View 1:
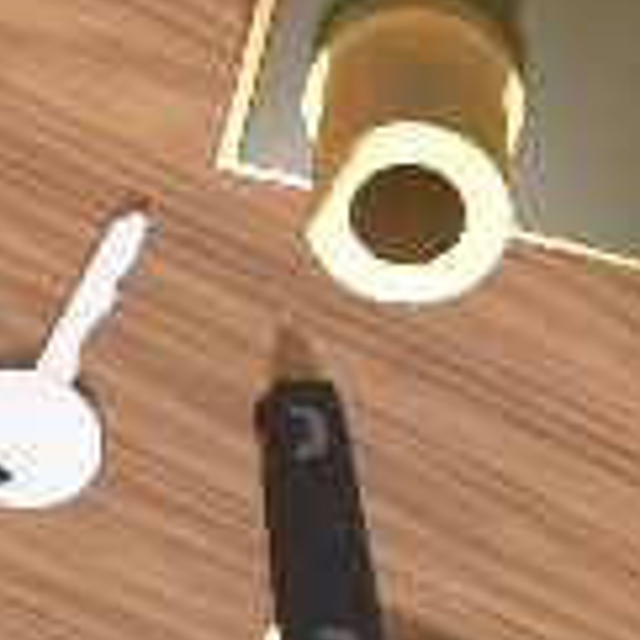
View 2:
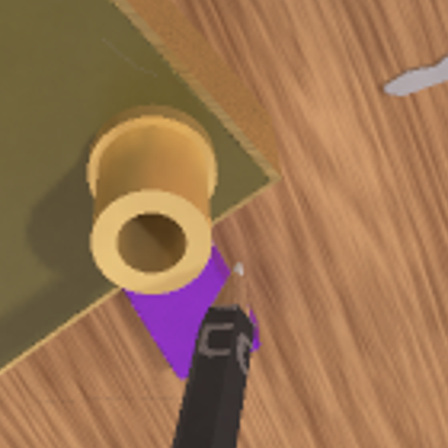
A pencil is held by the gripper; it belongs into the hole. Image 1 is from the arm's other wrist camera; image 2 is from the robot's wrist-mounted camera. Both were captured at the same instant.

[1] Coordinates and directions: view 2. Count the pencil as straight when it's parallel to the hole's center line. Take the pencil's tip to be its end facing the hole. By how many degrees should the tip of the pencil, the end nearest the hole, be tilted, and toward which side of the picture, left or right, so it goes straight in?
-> 7.9° to the left

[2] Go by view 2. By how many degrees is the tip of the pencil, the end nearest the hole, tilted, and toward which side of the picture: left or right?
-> 7.9° to the right

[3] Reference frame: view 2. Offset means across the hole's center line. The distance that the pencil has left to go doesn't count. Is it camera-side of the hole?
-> No.

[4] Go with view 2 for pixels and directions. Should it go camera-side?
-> Yes.

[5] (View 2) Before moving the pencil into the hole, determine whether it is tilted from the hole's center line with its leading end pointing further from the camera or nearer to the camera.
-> Further

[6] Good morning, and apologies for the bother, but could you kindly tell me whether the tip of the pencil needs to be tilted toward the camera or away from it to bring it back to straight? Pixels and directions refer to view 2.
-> Toward
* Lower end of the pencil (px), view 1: (285, 313)
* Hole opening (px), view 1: (407, 215)
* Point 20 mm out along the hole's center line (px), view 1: (402, 301)
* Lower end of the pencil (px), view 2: (238, 264)
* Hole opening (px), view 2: (151, 243)
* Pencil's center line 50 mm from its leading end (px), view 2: (210, 414)
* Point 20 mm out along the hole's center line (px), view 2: (150, 298)
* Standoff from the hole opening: 7 mm
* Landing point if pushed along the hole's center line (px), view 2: (237, 246)
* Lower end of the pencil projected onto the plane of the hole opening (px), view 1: (290, 284)

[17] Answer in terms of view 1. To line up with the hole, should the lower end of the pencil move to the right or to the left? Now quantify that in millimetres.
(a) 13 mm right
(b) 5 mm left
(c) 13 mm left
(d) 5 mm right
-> a

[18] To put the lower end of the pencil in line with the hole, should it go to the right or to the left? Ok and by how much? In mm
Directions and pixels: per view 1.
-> Right, 13 mm

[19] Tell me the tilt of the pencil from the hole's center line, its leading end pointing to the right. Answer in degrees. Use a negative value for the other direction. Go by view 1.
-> -7.5

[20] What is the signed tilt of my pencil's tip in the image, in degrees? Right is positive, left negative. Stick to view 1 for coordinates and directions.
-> -7.5°

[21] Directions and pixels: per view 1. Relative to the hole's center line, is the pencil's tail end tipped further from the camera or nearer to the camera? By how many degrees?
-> Nearer, 3.7°

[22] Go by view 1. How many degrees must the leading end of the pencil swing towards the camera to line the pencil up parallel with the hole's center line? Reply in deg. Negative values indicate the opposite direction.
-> 3.7
